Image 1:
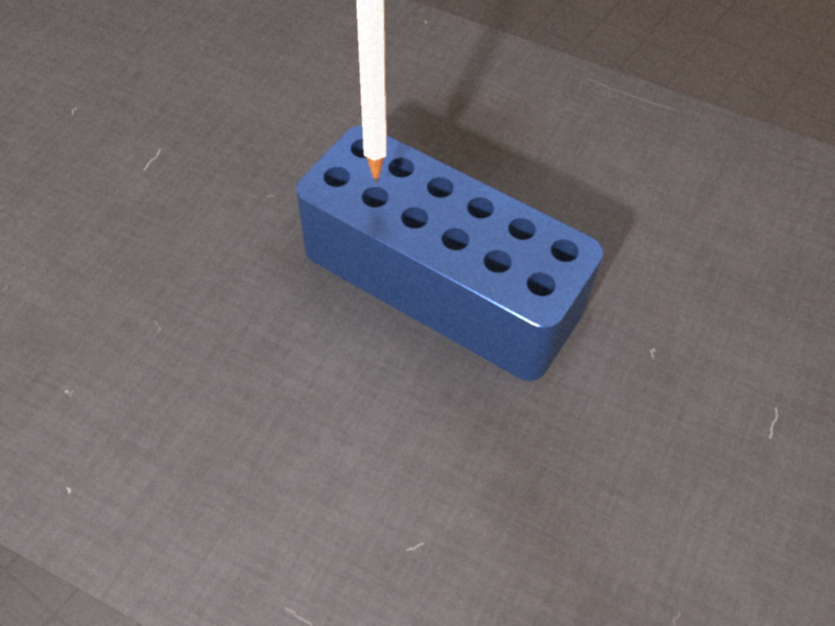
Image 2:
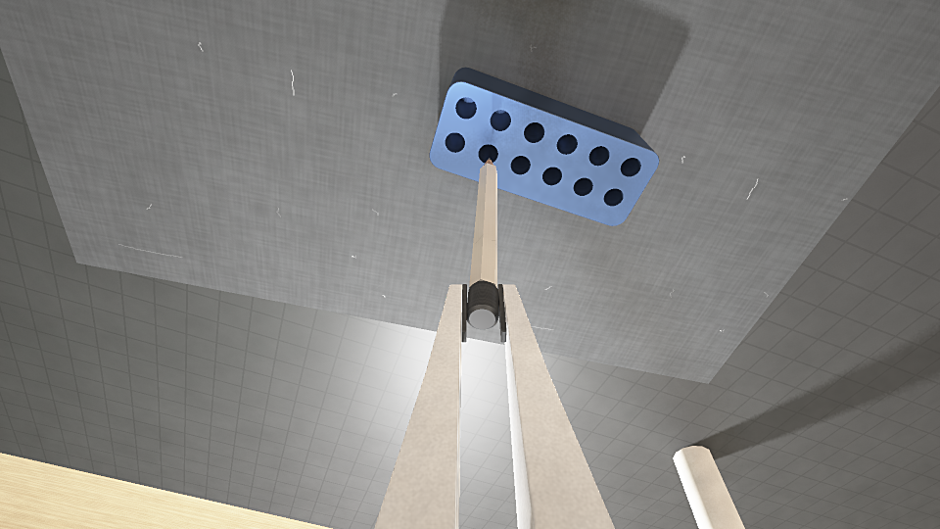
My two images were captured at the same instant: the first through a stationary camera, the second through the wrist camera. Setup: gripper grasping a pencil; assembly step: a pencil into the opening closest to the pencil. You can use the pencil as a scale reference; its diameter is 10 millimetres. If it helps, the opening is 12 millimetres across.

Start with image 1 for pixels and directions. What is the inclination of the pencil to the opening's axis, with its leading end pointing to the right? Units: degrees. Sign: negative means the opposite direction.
0
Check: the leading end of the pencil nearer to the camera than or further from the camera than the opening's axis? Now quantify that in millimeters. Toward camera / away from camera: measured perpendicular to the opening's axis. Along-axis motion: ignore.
Nearer, 0.1 mm
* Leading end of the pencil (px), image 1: (376, 183)
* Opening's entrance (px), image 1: (375, 197)
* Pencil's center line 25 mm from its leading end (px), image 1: (375, 142)
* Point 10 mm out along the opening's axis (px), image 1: (374, 181)
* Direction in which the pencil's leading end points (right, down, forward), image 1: [-0.02, 0.54, 0.84]
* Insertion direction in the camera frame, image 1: [-0.02, 0.54, 0.84]
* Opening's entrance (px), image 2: (488, 154)
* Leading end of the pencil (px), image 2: (489, 159)
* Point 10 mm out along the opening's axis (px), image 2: (488, 160)
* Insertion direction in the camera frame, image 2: [0.05, -0.55, 0.83]
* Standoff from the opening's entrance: 8.8 mm
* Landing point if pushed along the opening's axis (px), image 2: (489, 153)
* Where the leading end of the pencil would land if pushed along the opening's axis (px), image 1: (376, 197)
